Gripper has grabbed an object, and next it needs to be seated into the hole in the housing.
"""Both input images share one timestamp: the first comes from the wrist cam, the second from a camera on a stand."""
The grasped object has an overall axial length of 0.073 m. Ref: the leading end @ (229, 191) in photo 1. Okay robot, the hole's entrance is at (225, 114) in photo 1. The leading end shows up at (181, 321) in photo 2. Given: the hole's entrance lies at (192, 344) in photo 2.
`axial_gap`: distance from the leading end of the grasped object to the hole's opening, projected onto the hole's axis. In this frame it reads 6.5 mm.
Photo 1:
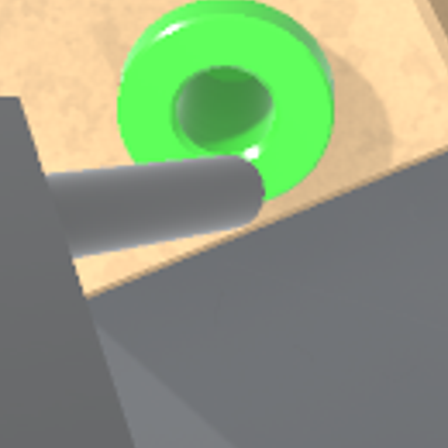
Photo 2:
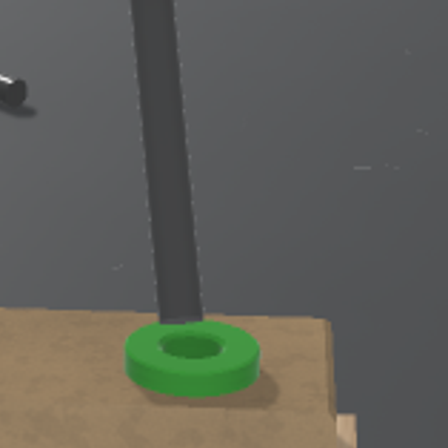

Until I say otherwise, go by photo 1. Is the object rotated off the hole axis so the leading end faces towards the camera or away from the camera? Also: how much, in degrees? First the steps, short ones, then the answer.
Leading end at (229, 191)
30 mm back along its center line: (111, 209)
If it were straight, that would be at (215, 355)
The difference has a component of 110.9 px towards the camera
At about 9.54 px/mm, that's 110.9 / 9.54 = 11.6 mm
Its back end leans asin(11.6 / 30) = 23° that way, so its leading end points away from the camera
So: away, 23°

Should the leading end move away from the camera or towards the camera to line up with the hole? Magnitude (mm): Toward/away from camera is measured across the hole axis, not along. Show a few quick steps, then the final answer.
Photo 1: leading end at (229, 191), hole at (225, 114)
Photo 2: leading end at (181, 321), hole at (192, 344)
Let g be the gap along the axis, d the offset away from photo 1's camera, and s the offset to the right in photo 1
s ≈ 1.2 mm
In photo 1 it looks 7.8 mm out along the axis: 0.46 g + 0.89 d = 7.8
In photo 2 it looks 3.8 mm out along the axis: 0.92 g - 0.34 d - 0.21 s = 3.8
Solving: g = 6.4 mm, d = 5.4 mm
So: towards, 5.4 mm

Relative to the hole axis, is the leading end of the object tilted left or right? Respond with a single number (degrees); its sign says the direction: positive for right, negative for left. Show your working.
Leading end at (229, 191)
30 mm back along its center line: (111, 209)
If it were straight, that would be at (215, 355)
The difference has a component of 117.5 px left
At about 11.06 px/mm, that's 117.5 / 11.06 = 10.6 mm
Its back end leans asin(10.6 / 30) = 21° that way, so its leading end points right
So: 21
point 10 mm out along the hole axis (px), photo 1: (221, 161)
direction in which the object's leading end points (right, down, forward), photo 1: [0.30, 0.08, 0.95]
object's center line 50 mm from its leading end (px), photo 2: (154, 28)
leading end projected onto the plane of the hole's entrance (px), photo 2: (180, 357)
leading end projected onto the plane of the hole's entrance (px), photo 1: (232, 161)

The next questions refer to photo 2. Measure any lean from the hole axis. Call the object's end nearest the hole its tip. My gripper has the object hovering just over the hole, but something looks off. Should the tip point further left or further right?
Further left.

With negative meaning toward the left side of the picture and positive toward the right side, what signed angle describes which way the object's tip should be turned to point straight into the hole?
-6°
